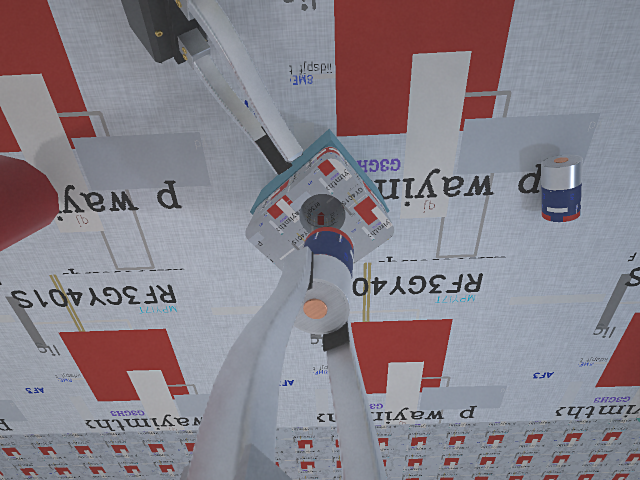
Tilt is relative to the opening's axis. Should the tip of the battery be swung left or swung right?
It should be swung left.

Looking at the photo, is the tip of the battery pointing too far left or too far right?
It's pointing too far right.

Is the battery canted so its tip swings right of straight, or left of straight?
Right

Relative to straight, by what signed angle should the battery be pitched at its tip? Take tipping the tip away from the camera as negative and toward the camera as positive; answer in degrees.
+2°

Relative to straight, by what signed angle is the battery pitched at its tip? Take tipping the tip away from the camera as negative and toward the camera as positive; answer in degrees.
-2°

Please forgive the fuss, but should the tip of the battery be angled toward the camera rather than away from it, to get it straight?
Yes

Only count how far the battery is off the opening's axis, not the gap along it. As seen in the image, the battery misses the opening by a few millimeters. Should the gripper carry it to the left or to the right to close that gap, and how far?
To the left, 3.5 mm

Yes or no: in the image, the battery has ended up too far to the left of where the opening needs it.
No

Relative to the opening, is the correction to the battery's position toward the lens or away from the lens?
Toward the lens

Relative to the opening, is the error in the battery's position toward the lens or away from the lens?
Away from the lens
